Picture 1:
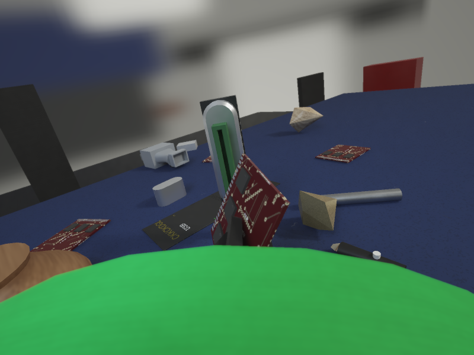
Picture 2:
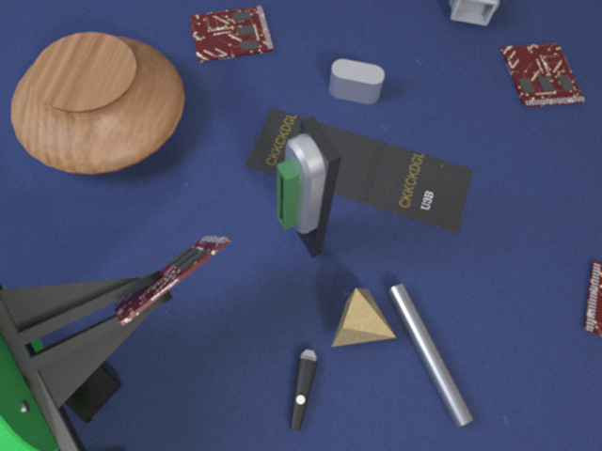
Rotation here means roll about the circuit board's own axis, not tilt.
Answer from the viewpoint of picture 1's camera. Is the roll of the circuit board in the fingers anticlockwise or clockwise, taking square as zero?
Clockwise
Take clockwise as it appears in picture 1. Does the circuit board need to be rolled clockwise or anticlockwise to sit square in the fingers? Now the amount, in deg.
Anticlockwise, 6 degrees
